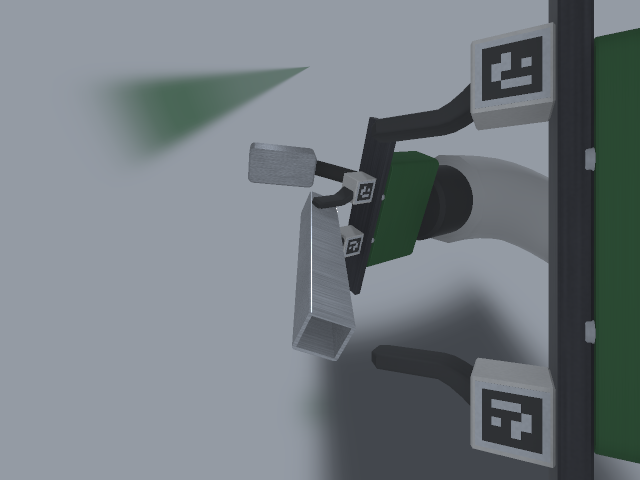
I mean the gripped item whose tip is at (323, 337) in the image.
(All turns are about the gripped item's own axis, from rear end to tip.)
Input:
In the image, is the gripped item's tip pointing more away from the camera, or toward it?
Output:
Toward
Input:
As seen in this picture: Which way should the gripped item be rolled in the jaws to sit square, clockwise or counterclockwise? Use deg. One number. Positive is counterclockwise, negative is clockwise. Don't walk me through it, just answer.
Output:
15
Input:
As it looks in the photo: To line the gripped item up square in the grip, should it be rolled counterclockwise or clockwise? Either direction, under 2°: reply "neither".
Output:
Counterclockwise
